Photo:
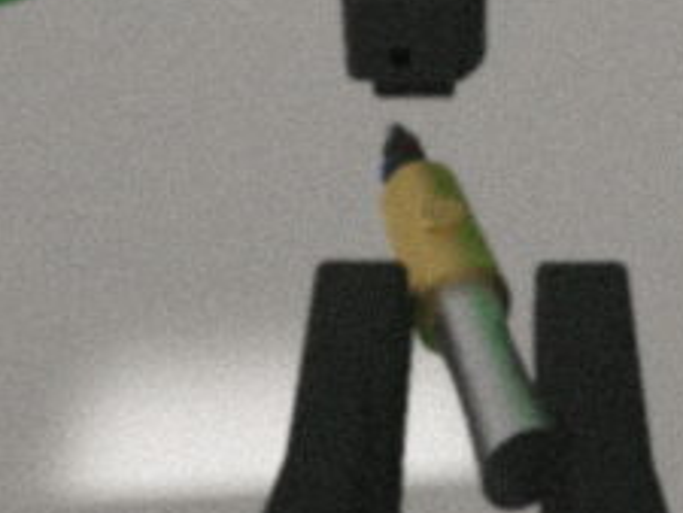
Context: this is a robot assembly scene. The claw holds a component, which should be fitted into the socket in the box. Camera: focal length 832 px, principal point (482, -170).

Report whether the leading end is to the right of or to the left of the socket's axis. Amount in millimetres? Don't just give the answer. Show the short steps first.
Leading end at (394, 131), socket at (400, 57)
Gap along the axis ≈ 20.9 mm
Pushed straight in, it lands at (406, 60)
Its miss has a component of 6.1 px to the right
Scale that way ≈ 5.09 px/mm
Offset = 6.1 / 5.09 = 1.2 mm
Final answer: 1.2 mm right

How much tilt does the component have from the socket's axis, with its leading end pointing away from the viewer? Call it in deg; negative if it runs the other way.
13

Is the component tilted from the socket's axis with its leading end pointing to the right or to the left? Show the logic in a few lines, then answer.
Leading end at (394, 131)
50 mm back along its center line: (477, 345)
If it were straight, that would be at (346, 420)
The difference has a component of 115.1 px to the right
At about 8.57 px/mm, that's 115.1 / 8.57 = 13.4 mm
Its rear end leans asin(13.4 / 50) = 16° that way, so its leading end points to the left
Final answer: left
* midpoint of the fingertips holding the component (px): (472, 296)
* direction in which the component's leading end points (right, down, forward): [-0.29, -0.15, 0.94]
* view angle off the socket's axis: 35°
